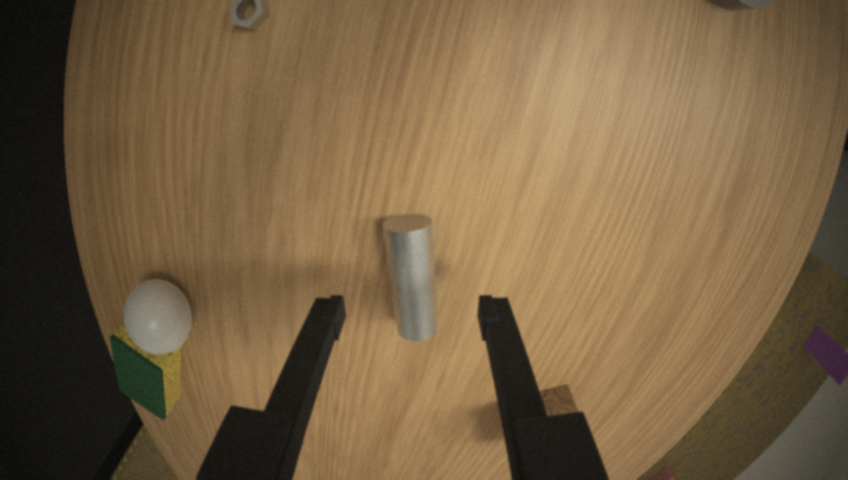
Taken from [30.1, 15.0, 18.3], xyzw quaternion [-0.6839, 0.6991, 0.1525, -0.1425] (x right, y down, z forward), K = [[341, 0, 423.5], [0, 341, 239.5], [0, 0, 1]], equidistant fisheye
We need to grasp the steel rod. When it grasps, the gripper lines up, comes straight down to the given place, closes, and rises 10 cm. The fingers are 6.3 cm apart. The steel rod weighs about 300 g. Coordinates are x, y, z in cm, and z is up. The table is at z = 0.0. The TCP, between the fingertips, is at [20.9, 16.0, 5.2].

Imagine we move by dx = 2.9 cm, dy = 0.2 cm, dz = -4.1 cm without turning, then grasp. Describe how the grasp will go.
It's held firmly, and lifts cleanly.

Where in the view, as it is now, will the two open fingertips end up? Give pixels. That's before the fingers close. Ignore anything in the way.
[350, 218] and [466, 216]
